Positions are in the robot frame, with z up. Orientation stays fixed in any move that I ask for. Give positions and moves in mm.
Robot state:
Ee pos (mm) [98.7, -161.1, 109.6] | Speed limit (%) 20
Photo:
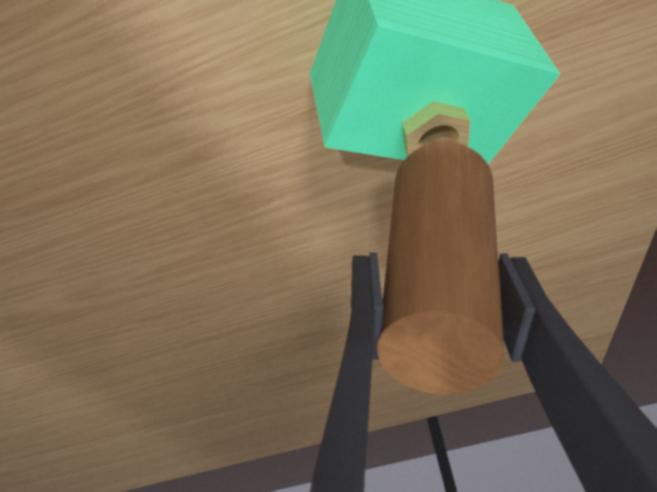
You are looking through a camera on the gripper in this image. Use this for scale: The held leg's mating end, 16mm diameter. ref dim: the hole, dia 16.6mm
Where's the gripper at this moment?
[98.7, -161.1, 109.6]

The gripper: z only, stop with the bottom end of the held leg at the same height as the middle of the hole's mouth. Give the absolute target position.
[98.7, -161.1, 101.8]
